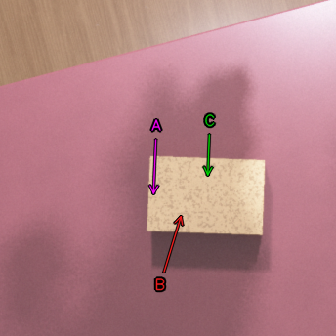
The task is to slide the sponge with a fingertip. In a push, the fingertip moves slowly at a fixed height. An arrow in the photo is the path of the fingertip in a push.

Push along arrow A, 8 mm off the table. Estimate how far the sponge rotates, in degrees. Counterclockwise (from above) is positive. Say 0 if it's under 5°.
31
